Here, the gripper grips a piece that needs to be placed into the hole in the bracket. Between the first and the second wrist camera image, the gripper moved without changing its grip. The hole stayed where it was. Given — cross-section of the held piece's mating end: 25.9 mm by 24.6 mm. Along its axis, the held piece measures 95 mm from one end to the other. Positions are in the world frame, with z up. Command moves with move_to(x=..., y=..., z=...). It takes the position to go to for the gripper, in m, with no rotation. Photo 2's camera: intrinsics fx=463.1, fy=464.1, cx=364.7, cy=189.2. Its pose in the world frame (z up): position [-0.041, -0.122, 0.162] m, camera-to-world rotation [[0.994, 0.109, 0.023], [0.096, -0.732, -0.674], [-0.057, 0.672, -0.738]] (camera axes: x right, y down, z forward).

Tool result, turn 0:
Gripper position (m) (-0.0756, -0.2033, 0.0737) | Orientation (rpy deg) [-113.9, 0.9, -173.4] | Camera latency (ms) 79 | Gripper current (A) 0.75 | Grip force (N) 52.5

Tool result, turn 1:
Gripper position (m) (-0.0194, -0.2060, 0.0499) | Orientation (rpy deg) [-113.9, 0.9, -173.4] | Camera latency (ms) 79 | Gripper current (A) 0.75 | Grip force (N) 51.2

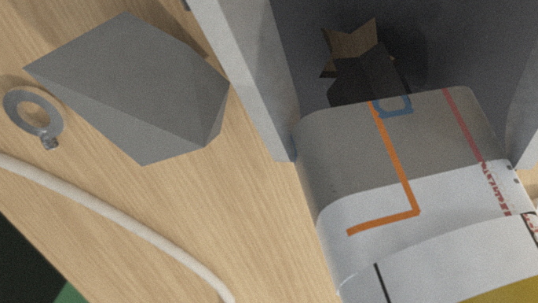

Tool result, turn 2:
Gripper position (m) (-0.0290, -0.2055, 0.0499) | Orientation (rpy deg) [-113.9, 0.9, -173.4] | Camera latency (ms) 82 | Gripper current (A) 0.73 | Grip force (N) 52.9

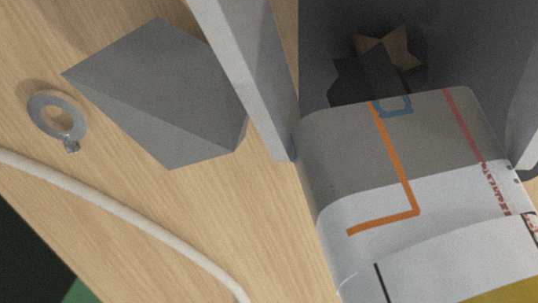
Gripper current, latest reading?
0.73 A
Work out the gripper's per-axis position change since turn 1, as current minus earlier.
(-0.0096, 0.0005, 0.0000)
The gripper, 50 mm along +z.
move_to(x=-0.0290, y=-0.2055, z=0.0999)
